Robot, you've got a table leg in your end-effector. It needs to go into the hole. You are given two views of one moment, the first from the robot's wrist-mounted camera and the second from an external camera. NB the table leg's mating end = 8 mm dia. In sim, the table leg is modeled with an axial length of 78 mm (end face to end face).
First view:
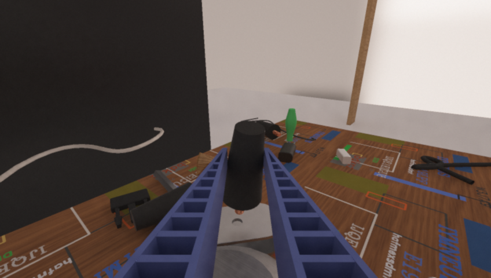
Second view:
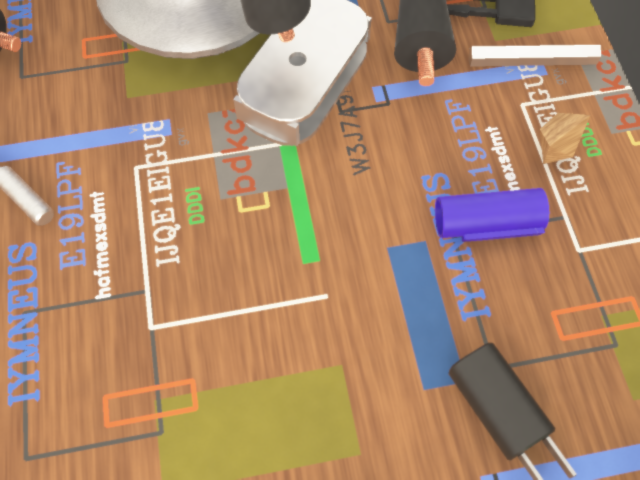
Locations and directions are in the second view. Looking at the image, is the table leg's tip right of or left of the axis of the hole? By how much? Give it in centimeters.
0.45 cm left
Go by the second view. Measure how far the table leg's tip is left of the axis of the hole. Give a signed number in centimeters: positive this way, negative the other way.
0.45
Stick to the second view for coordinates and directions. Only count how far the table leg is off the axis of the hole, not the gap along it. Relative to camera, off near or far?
Far
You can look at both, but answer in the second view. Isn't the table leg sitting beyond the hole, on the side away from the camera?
Yes
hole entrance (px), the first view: [237, 222]
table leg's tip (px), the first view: [239, 211]
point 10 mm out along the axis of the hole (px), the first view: [237, 212]
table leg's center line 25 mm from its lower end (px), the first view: [242, 188]
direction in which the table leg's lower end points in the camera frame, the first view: [-0.10, 0.86, 0.51]
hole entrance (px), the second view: [297, 58]
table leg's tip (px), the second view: [287, 36]
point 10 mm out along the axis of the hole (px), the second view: [297, 45]
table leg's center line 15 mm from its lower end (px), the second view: [279, 14]
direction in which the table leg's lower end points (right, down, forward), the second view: [0.20, 0.45, 0.87]
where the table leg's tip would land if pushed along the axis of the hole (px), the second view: [288, 57]
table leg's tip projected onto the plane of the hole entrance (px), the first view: [239, 225]
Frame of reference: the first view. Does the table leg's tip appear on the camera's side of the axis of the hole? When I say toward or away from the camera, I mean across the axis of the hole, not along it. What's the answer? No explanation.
yes
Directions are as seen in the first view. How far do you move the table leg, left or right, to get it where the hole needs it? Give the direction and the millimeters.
1.9 mm left
